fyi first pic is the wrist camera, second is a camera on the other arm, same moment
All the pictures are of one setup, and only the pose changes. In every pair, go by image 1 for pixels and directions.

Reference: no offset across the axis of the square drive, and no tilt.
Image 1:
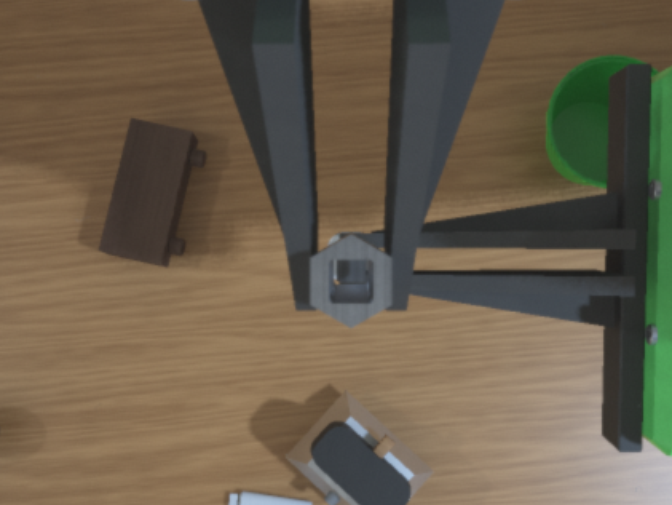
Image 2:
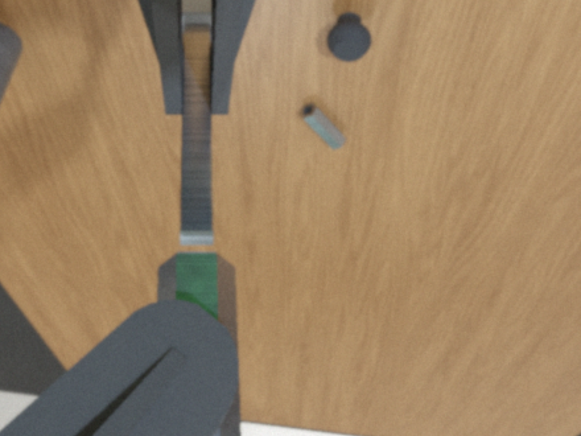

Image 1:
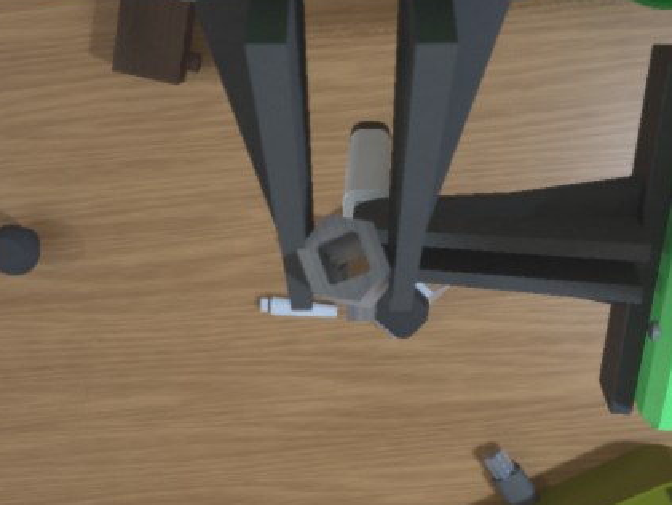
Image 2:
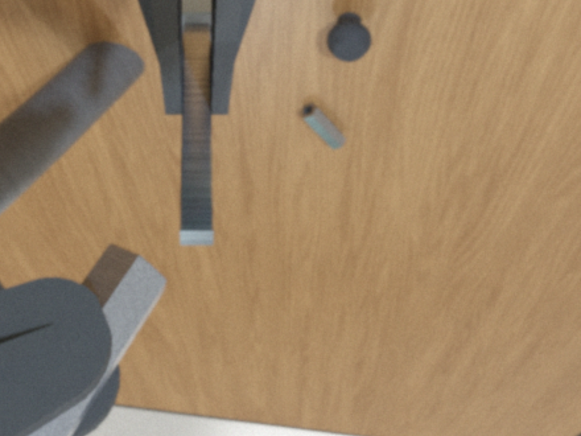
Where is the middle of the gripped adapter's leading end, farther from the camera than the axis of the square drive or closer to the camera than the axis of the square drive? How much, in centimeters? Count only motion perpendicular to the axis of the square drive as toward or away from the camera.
1.1 cm closer
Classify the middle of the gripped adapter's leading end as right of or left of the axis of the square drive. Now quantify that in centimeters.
0.1 cm left
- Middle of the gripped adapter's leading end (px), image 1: (358, 275)

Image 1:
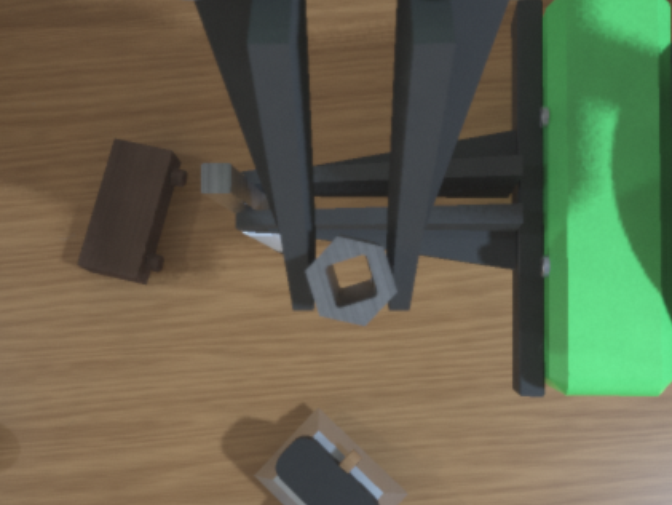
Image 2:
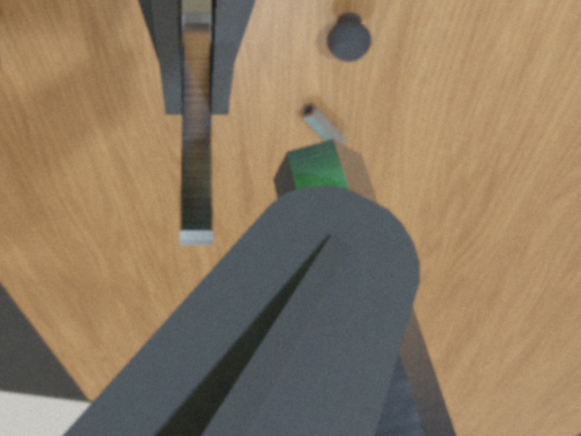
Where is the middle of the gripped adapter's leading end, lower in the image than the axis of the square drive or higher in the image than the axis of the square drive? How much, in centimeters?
1.9 cm lower
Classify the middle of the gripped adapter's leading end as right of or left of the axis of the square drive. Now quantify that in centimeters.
2.8 cm right
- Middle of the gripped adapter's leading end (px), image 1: (351, 267)

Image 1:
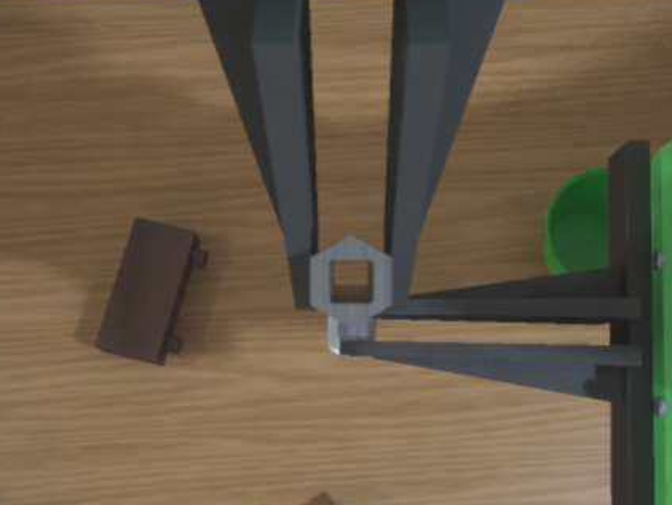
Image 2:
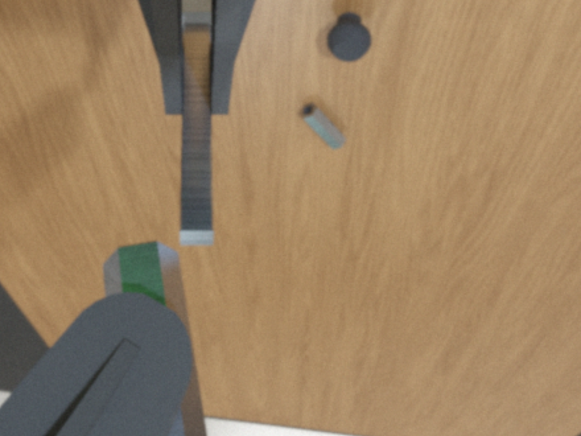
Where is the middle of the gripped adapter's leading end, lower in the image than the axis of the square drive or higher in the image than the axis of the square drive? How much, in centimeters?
1.1 cm higher
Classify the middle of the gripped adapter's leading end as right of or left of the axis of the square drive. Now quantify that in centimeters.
0.0 cm
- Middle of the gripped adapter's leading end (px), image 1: (351, 267)
